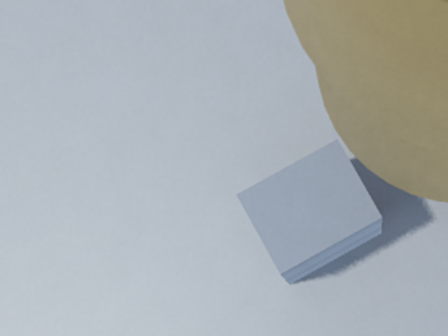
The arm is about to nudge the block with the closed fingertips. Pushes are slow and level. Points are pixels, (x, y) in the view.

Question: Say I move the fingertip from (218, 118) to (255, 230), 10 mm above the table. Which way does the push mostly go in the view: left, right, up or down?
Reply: down

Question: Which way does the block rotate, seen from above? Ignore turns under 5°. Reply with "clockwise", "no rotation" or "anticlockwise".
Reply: anticlockwise
